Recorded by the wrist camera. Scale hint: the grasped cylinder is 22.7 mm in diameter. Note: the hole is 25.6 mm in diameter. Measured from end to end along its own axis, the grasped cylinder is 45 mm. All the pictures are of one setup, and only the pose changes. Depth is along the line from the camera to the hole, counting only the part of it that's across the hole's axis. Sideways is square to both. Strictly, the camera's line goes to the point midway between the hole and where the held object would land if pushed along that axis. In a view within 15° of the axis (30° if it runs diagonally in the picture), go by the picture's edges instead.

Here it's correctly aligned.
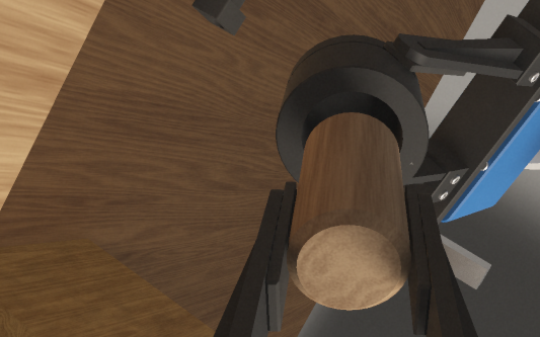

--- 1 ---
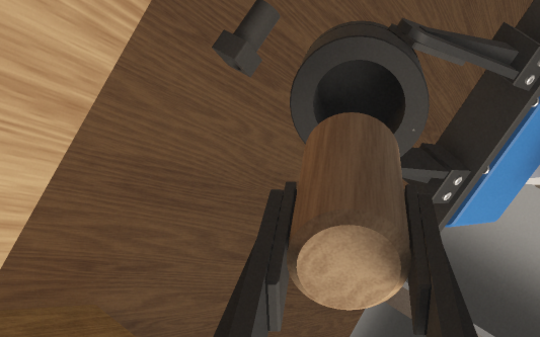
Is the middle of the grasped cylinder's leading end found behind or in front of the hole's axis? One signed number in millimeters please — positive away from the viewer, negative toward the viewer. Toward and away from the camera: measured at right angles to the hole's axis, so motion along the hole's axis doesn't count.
4.4

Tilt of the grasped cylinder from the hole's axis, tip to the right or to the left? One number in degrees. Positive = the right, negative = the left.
-2

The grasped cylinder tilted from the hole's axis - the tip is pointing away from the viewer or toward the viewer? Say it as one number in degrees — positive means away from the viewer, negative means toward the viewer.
-7

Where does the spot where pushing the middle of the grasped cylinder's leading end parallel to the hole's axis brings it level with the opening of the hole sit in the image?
[354, 120]

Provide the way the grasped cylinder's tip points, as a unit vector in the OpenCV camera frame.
[0.01, -0.46, 0.89]

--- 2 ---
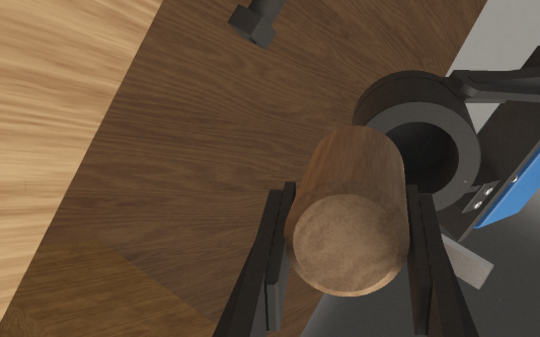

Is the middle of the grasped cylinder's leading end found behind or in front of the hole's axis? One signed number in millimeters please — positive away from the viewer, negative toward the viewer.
-15.7

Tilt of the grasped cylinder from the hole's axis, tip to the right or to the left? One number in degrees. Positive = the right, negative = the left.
1

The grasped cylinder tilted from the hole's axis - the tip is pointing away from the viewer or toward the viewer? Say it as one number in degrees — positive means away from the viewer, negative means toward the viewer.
12

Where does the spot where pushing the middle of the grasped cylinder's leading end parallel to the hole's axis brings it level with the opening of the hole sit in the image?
[357, 117]

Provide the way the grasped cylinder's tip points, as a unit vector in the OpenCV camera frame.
[0.05, -0.27, 0.96]

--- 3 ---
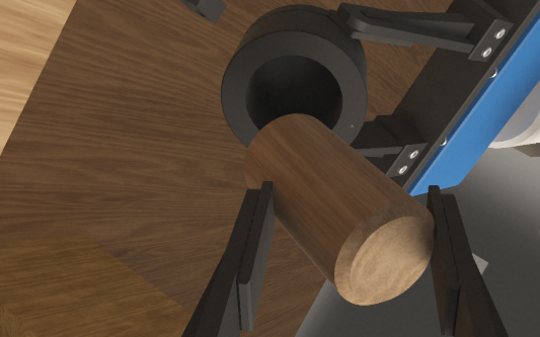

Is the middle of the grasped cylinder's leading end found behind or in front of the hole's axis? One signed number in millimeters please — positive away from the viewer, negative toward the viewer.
4.6

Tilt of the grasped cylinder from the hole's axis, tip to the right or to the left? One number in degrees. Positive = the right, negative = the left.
-31

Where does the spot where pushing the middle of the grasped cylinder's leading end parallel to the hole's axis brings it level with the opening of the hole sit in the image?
[293, 117]

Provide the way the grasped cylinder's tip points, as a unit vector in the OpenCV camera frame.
[-0.52, -0.43, 0.74]

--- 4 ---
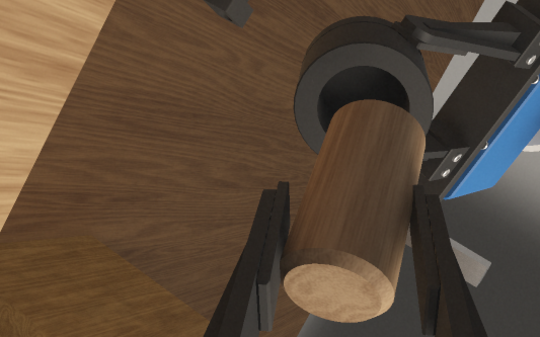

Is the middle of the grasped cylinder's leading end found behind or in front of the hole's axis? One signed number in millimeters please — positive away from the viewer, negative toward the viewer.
-5.8

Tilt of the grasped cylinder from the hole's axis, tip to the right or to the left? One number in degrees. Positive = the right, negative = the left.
13

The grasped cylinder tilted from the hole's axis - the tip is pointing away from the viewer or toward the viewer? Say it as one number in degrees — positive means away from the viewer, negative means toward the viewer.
-17

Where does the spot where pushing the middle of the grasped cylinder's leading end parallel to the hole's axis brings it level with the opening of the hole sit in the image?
[376, 89]

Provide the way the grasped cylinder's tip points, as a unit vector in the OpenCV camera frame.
[0.22, -0.69, 0.69]

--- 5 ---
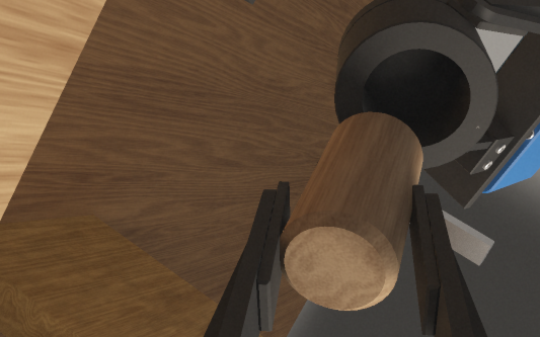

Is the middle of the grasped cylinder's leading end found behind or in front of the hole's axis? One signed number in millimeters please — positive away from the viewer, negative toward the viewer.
10.7

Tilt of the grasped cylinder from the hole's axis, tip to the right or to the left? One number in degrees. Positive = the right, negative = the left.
11

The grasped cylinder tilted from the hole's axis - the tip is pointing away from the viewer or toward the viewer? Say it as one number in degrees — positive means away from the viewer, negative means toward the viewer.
2

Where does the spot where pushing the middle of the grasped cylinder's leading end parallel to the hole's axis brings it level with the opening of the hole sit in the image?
[376, 144]

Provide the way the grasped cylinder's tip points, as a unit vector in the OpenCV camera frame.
[0.20, -0.47, 0.86]

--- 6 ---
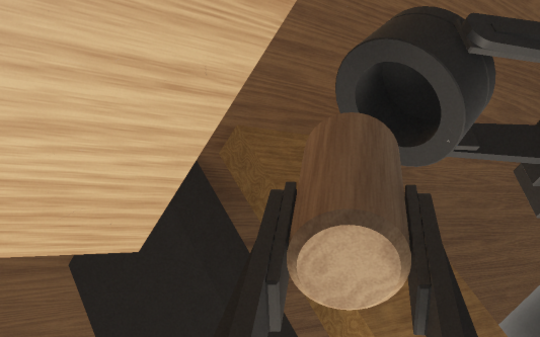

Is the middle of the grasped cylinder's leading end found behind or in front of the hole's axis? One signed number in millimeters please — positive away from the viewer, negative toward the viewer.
0.3

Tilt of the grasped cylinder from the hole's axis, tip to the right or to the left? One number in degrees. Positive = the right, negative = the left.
-18

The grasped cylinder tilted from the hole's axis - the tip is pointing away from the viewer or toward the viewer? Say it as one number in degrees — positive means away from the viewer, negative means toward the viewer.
22

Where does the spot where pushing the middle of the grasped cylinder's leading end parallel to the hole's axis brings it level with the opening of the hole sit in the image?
[396, 106]

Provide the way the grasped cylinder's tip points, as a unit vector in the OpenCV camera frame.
[0.01, -0.46, 0.89]

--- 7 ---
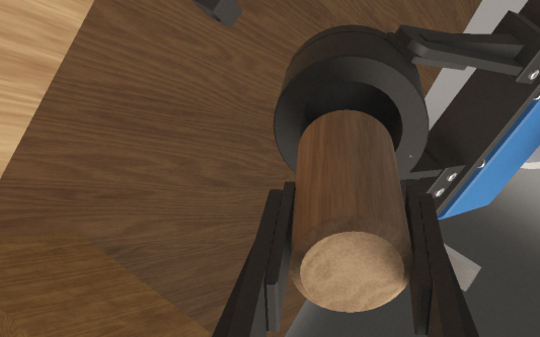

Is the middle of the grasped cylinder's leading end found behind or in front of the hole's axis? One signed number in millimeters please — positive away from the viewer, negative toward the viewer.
2.1

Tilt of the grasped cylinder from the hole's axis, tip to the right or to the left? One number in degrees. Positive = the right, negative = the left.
-3

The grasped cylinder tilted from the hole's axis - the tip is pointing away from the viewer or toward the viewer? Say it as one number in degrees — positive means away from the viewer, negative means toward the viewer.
-2

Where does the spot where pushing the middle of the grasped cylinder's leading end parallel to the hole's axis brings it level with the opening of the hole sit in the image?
[346, 137]

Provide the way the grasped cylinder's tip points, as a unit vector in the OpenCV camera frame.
[-0.03, -0.50, 0.86]
